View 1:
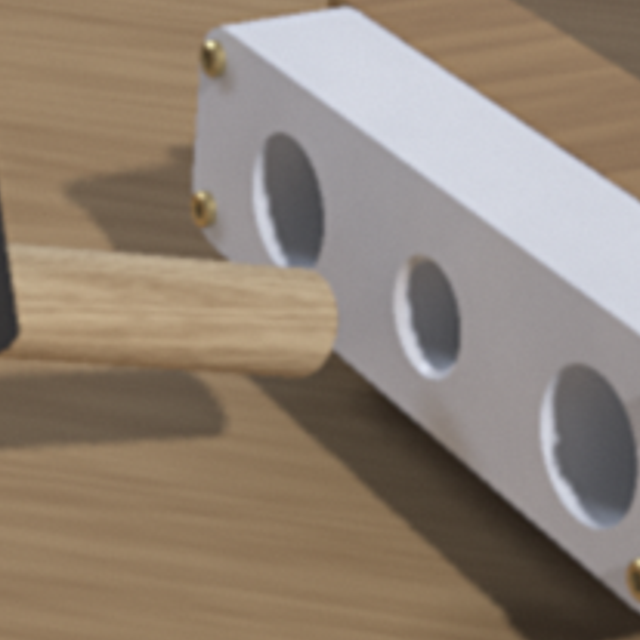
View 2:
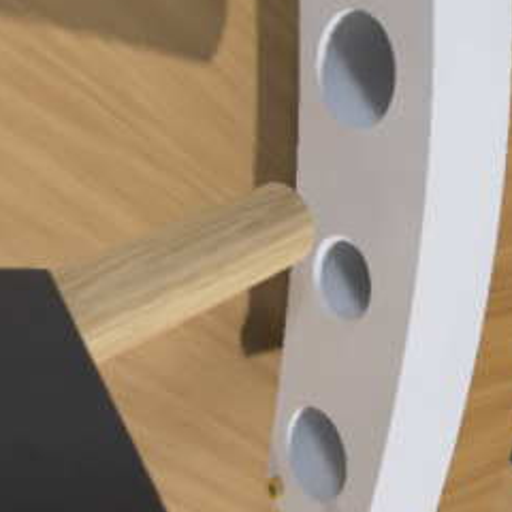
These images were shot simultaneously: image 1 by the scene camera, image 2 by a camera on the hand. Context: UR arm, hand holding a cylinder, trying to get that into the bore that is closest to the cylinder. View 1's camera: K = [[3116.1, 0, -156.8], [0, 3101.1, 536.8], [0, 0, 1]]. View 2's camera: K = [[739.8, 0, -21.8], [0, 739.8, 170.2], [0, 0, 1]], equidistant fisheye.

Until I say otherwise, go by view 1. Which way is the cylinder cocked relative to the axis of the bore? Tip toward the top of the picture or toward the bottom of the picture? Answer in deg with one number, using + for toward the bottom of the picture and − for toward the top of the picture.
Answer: +12
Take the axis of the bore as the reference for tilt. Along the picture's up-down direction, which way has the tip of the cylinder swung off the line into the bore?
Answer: Downward
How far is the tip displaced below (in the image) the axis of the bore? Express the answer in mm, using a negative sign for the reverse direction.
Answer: -2.2
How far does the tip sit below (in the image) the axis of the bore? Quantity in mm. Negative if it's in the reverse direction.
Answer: -2.2
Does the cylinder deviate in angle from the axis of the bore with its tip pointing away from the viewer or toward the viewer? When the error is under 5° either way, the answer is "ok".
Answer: away
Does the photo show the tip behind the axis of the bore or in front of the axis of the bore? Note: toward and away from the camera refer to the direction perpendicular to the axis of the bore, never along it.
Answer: behind
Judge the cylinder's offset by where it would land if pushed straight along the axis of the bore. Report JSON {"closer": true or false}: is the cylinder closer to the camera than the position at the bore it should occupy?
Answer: {"closer": false}
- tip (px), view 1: [309, 323]
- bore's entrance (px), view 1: [427, 316]
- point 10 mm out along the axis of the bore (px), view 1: [363, 329]
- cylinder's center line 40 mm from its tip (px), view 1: [78, 306]
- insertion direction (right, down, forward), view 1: [0.93, -0.19, 0.31]
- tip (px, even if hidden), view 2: [285, 221]
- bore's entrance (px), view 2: [340, 281]
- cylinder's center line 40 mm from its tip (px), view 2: [122, 295]
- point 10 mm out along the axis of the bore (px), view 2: [300, 290]
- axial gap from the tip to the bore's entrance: 11.3 mm
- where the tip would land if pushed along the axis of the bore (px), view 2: [331, 213]
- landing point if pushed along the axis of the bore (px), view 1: [379, 310]
